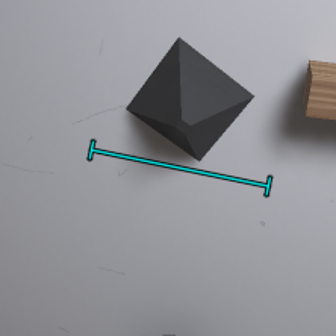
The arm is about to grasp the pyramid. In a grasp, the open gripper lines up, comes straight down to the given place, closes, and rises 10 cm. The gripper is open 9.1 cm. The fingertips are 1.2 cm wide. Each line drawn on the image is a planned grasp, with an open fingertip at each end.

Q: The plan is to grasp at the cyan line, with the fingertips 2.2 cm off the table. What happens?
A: The fingers miss it, and close on air.
